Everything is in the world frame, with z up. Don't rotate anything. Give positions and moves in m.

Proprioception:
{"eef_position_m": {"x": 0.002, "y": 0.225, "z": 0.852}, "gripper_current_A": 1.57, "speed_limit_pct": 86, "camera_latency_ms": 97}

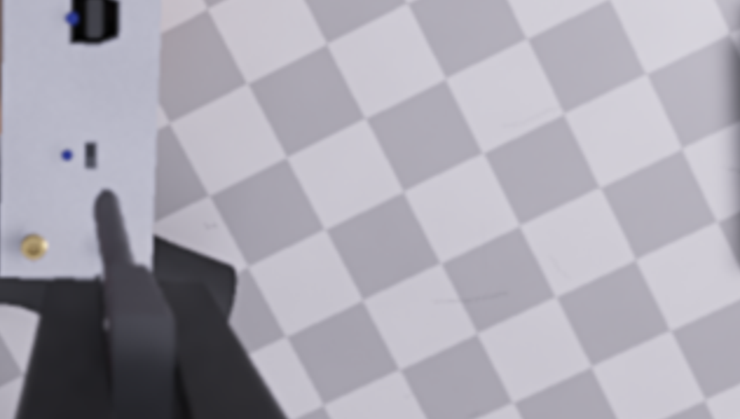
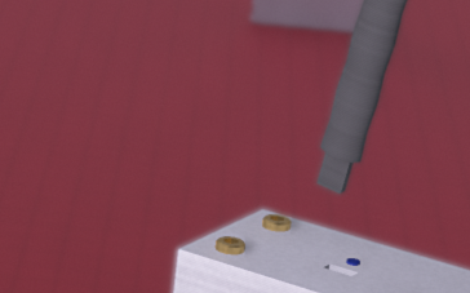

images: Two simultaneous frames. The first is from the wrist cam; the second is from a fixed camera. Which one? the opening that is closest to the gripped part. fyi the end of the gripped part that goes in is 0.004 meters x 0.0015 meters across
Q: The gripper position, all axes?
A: {"x": 0.002, "y": 0.225, "z": 0.852}
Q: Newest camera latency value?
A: 97 ms
